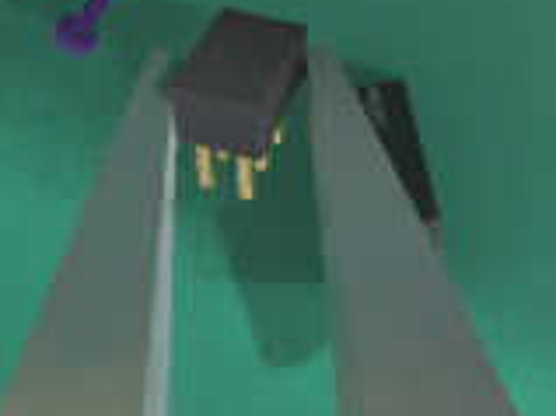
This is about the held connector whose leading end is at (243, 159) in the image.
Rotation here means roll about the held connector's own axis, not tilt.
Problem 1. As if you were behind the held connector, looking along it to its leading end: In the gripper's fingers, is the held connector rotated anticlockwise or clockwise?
Clockwise

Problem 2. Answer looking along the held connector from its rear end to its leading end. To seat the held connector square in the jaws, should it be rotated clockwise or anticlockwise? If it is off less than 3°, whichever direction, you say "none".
Anticlockwise

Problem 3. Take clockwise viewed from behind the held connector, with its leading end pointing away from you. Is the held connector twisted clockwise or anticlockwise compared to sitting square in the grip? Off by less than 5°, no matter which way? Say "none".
Clockwise

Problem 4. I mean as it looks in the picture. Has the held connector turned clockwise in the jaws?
Yes
